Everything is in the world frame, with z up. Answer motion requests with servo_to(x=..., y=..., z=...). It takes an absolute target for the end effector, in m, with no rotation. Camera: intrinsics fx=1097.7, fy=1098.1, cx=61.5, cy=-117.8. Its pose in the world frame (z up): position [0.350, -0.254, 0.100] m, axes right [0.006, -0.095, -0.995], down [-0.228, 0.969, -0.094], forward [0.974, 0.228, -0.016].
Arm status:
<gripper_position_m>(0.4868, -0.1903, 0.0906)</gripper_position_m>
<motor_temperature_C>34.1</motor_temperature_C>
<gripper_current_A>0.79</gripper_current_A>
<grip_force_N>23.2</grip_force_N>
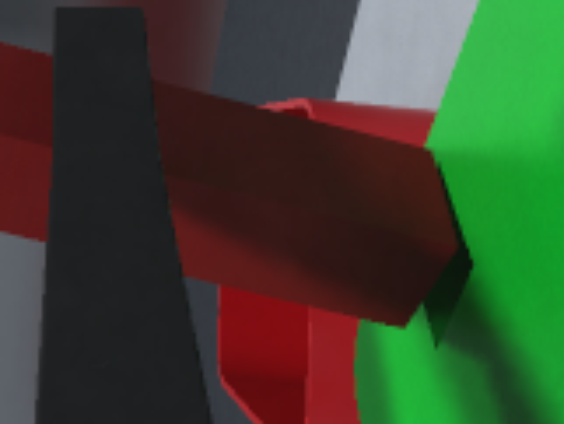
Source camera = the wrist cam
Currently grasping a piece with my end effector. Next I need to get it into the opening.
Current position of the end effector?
(0.4868, -0.1903, 0.0906)
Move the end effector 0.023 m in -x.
servo_to(x=0.4638, y=-0.1903, z=0.0906)
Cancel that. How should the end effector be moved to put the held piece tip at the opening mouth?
servo_to(x=0.4844, y=-0.1896, z=0.0888)
